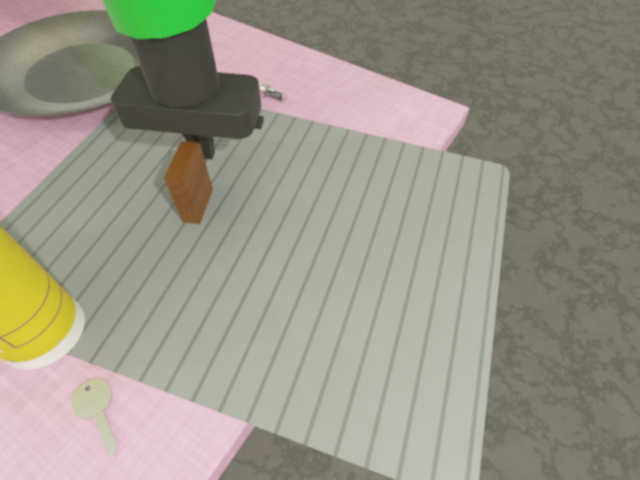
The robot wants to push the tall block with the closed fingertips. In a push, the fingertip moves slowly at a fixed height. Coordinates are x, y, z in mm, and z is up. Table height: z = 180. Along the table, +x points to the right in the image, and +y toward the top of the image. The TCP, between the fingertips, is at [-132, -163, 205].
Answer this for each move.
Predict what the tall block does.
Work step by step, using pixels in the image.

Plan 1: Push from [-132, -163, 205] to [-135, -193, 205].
Center of mass: [190, 184]
Path: [205, 156] to [196, 177]
The line of the push goes through the center of mass.
That leaves almost no lever to turn it.
Answer: It slides along with almost no turn.
